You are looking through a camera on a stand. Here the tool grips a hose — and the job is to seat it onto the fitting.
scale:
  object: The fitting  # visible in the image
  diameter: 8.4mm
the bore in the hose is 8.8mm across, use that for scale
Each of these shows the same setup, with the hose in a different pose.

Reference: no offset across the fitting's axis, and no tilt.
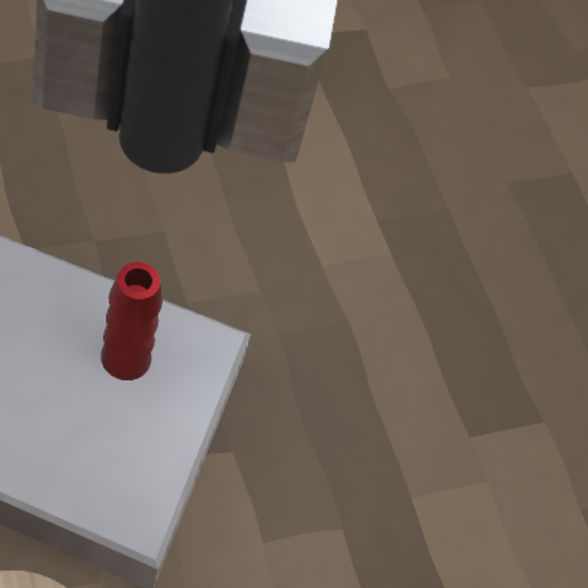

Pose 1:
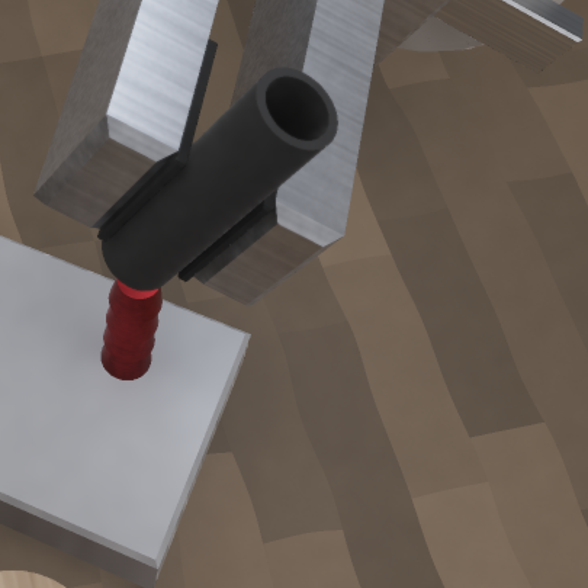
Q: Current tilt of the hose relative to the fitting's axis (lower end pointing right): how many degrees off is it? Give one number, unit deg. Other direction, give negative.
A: -22
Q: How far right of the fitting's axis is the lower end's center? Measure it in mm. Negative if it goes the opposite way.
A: -1
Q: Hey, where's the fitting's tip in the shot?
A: (138, 280)

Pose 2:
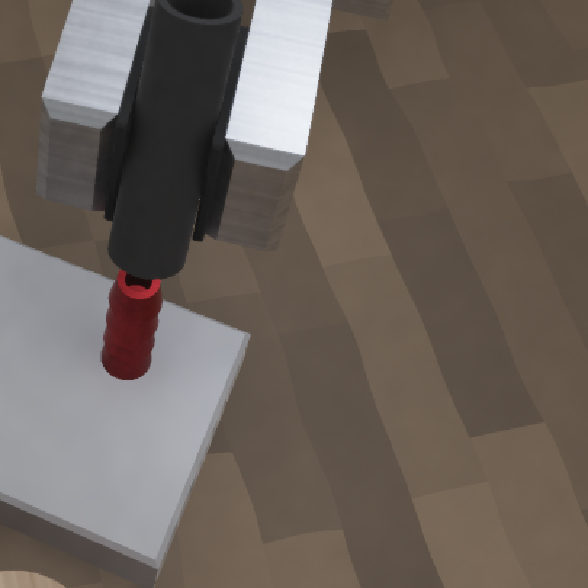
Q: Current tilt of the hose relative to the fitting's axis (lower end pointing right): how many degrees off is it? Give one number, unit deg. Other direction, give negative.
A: -2
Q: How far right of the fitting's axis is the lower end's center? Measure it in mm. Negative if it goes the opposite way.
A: 1
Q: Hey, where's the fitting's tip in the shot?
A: (138, 280)

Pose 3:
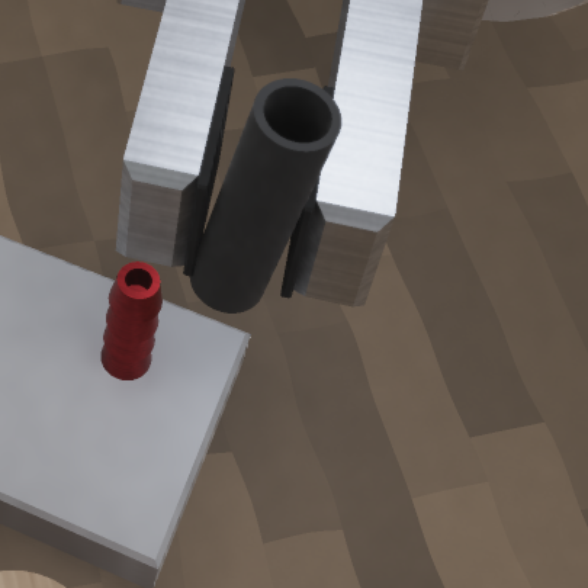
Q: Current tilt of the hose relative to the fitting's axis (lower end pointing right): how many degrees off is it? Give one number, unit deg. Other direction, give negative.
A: -5
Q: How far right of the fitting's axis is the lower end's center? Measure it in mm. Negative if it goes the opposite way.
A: 13
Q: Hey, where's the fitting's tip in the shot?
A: (138, 280)

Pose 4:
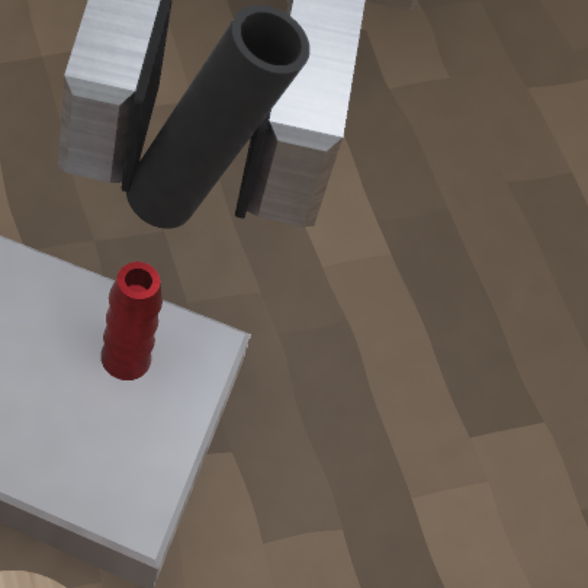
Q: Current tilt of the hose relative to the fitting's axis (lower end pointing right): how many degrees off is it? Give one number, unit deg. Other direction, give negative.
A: -15
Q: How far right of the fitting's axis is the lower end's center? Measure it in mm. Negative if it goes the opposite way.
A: 1
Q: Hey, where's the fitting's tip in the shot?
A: (138, 280)

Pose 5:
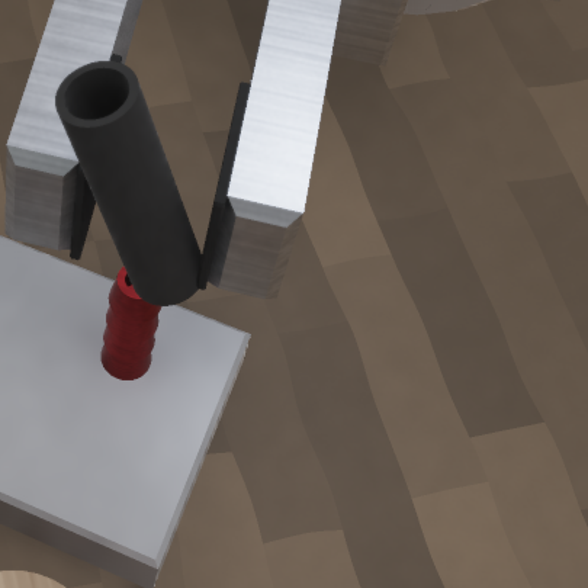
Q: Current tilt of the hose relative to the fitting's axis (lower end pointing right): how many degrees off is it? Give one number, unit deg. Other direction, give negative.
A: 19
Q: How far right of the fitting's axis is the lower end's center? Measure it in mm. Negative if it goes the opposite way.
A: 4
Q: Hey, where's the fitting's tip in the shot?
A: (138, 280)

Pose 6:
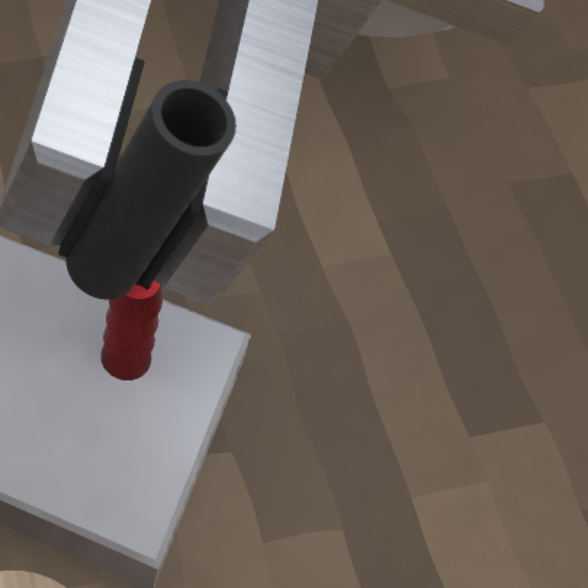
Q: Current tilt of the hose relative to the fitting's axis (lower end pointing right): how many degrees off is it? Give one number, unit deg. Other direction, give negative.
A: -13
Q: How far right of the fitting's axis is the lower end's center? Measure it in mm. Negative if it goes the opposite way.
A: -6
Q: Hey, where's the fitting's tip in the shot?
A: (138, 280)

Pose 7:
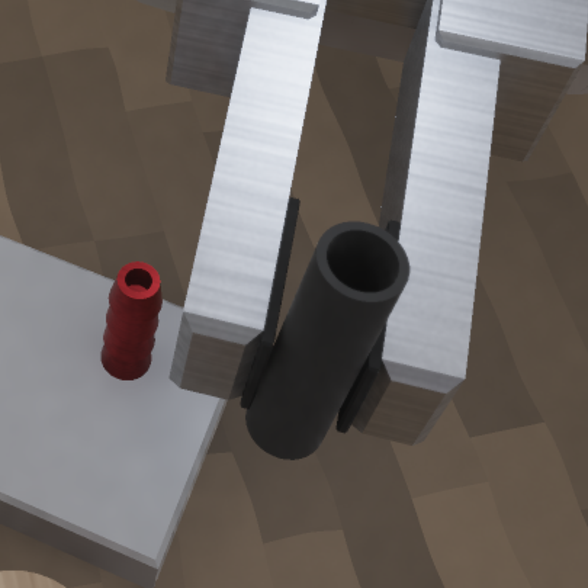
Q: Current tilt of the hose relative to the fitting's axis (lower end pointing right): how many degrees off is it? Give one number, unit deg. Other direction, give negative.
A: -3
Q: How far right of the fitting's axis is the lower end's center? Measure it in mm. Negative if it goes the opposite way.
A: 26
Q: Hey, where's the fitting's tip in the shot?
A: (138, 280)
